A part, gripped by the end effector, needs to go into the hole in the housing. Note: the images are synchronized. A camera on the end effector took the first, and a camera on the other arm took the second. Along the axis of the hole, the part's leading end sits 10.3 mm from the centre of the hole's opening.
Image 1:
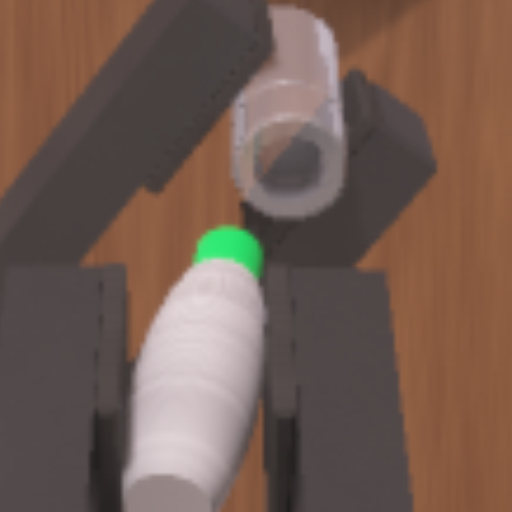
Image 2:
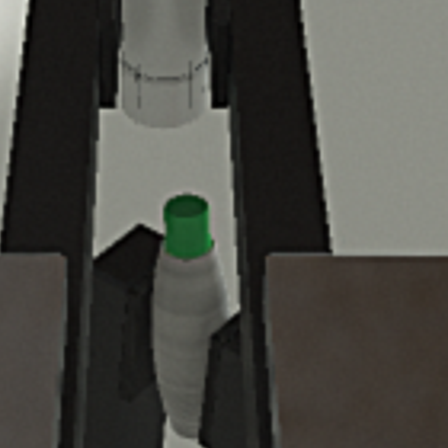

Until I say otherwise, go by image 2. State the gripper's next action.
Swing the part's tail end 3 degrees left and 10 degrees farther from the camera, pivoting on its tip. Move the part 2.5 mm left and 4.5 mm farther from the camera. Then slide it straight in.
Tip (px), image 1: [230, 254]
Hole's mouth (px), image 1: [290, 169]
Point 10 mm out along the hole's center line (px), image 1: [293, 227]
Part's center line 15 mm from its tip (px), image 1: [201, 373]
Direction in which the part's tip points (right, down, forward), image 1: [0.14, -0.61, 0.78]
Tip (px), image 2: [186, 205]
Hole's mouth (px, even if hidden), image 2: [163, 104]
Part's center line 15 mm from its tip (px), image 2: [191, 319]
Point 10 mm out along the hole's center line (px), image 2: [163, 175]
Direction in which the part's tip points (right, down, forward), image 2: [-0.04, -0.91, -0.41]
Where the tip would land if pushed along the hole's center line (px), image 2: [187, 131]
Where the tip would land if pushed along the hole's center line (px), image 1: [230, 193]
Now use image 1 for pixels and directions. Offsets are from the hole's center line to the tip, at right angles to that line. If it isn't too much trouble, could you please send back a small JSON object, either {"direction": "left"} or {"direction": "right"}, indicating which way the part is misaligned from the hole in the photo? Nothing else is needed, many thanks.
{"direction": "left"}
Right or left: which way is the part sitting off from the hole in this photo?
left
